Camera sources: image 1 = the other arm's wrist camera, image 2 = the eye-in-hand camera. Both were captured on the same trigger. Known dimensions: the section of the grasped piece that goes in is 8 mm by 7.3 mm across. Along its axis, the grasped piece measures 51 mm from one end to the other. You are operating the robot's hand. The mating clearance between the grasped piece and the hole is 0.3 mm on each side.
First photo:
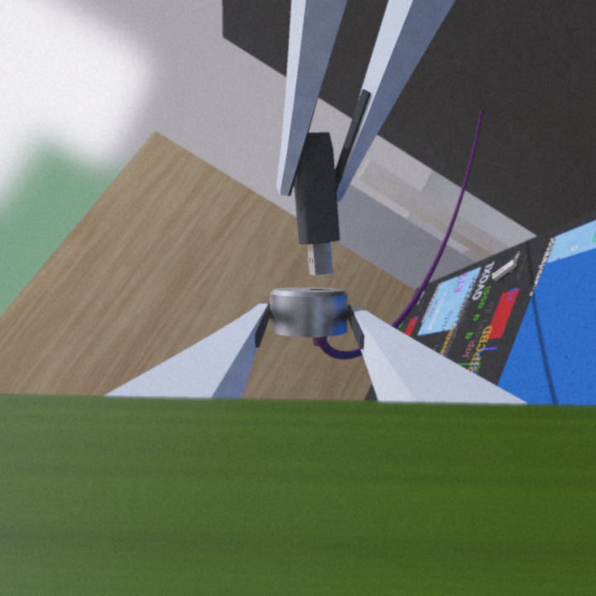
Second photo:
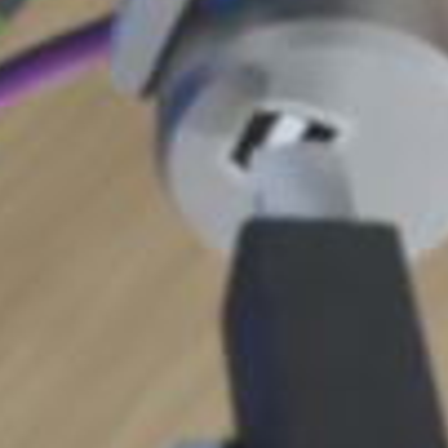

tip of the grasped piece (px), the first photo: (321,274)
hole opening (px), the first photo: (320,289)
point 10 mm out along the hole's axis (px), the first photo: (320,264)
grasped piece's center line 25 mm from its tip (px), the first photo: (316,208)
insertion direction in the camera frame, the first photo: [-0.01, 1.00, 0.06]
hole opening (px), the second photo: (281,148)
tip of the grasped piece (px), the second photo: (289,176)
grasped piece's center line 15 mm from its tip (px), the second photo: (312,298)
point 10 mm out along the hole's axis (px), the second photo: (281,226)
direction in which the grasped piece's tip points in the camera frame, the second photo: [-0.11, -0.72, 0.68]
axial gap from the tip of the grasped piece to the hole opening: 6.1 mm
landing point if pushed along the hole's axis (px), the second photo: (289,129)
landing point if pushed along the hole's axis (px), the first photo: (321,290)
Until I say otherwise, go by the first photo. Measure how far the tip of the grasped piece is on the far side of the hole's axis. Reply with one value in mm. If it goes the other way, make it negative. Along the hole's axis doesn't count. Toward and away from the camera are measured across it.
-2.3
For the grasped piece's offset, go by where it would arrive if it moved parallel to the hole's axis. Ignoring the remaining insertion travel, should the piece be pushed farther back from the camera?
Yes.
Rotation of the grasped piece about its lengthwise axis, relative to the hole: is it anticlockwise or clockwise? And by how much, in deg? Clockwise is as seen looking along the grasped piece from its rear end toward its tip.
15° anticlockwise
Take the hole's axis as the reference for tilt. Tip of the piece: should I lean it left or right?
Left.
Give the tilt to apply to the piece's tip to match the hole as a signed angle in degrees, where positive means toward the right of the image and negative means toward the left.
-5°
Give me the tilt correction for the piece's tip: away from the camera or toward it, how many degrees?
Toward the camera, 4°
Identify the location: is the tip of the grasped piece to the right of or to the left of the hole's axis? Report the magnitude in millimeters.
0.4 mm right
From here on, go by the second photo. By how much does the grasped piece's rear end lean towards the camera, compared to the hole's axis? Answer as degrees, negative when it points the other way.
1
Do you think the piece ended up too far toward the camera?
Yes
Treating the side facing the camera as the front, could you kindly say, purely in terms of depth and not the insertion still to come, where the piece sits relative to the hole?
In front of it
